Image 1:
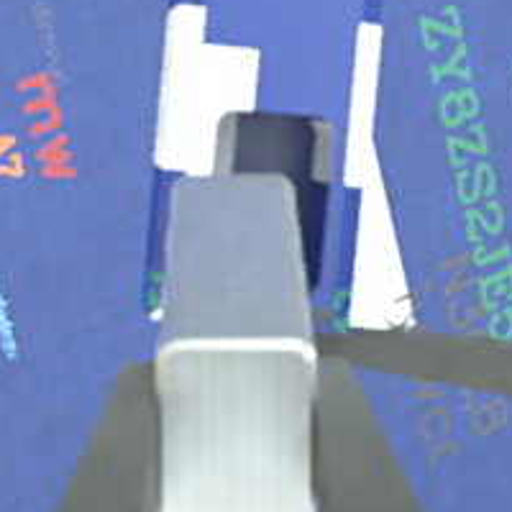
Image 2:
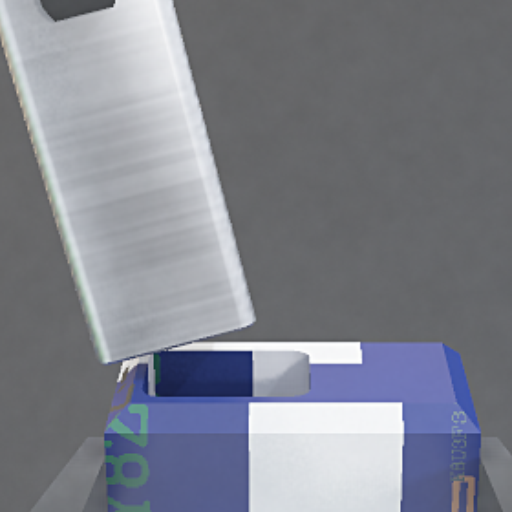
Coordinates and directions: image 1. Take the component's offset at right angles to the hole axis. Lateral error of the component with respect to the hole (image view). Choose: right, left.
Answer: Left

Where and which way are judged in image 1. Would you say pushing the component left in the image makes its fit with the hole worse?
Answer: Yes

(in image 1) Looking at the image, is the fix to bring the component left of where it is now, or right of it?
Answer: The fix is to bring it right.

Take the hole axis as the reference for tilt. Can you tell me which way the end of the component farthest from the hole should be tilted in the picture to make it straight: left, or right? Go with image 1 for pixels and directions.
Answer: Right

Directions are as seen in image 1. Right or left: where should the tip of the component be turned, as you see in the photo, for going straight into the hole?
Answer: left

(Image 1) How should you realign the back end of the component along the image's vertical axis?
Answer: Tilt it up

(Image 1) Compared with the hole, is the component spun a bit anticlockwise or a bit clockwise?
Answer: anticlockwise

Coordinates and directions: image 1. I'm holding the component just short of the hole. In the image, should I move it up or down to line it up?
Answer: up
